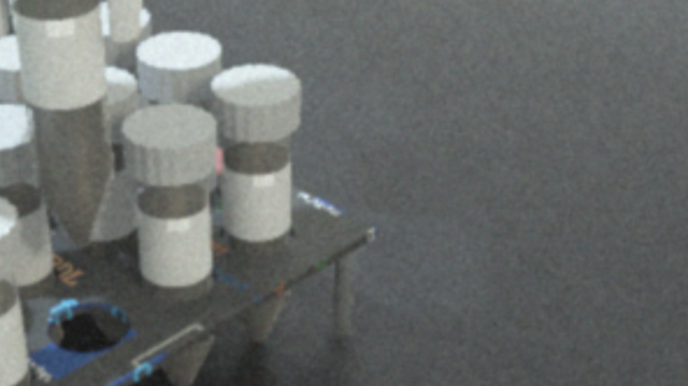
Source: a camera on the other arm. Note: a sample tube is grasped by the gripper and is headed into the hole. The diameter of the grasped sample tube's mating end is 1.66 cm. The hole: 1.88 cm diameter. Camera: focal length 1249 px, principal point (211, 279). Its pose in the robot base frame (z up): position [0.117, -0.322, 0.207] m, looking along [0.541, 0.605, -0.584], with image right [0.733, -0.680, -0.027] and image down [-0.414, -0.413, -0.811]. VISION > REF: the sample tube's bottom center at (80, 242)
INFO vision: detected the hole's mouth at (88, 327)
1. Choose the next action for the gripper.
It's lined up and straight, so slide it straight in.
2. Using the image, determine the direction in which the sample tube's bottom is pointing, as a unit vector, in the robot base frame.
[0.00, 0.00, -1.00]
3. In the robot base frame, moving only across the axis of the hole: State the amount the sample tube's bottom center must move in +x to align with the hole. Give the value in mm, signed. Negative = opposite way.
-0.1
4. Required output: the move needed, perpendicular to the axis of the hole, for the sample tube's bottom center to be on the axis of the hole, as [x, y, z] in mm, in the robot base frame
[-0.1, 0.3, 0.0]
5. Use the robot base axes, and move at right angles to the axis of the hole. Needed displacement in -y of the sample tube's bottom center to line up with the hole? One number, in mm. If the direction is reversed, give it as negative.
-0.3
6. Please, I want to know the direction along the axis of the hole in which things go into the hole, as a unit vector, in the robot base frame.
[0.00, 0.00, -1.00]
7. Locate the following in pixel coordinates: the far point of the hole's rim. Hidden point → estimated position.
(86, 302)
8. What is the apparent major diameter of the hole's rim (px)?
83 px
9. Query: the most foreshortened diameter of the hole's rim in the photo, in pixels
50 px
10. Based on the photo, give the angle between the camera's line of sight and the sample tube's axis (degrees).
56°
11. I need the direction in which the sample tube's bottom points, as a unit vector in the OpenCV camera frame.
[0.02, 0.81, 0.58]
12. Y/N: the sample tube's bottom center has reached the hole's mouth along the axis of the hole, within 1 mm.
no
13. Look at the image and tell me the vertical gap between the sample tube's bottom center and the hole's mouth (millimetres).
23.5 mm
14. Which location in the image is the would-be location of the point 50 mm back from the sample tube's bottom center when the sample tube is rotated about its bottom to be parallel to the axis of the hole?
(58, 27)
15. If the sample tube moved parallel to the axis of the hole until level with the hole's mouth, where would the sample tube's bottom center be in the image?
(89, 327)
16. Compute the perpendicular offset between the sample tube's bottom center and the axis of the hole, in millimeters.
0.3 mm
